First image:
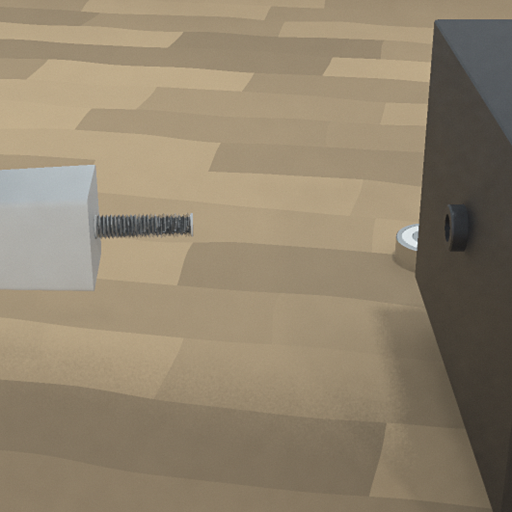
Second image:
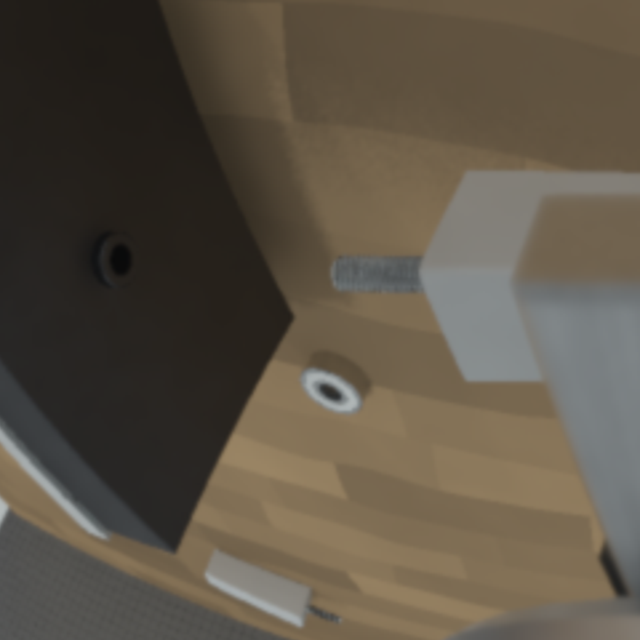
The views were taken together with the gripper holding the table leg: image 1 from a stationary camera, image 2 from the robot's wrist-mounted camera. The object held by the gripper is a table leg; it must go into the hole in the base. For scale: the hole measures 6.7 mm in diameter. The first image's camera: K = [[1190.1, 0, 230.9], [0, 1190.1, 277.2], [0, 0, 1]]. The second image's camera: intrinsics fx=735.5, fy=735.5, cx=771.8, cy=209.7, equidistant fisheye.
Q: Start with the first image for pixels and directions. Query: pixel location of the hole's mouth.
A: (447, 228)

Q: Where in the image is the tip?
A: (192, 224)

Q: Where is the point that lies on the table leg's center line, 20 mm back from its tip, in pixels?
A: (109, 226)

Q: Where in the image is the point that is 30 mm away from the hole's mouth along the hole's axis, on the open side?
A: (322, 228)

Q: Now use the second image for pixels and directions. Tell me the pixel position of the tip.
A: (340, 273)

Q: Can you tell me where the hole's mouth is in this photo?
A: (121, 259)

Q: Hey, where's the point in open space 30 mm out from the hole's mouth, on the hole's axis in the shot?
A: (216, 265)

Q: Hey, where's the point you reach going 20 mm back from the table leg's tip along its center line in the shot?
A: (446, 275)

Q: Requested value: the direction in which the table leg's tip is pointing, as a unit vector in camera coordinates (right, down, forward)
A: [-1.00, 0.01, 0.00]

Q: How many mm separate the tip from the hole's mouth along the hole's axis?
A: 61 mm

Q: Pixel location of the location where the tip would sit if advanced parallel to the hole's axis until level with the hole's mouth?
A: (113, 261)

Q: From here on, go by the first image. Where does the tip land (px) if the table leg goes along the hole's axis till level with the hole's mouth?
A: (448, 223)

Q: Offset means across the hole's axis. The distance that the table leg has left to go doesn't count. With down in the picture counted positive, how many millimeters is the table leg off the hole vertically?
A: -1 mm

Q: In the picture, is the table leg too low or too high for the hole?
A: It's too high in the picture.

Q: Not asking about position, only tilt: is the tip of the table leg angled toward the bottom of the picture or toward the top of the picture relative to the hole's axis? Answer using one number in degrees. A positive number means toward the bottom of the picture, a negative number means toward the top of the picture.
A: -1

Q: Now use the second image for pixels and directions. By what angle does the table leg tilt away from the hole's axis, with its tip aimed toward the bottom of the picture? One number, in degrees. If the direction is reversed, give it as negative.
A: +1
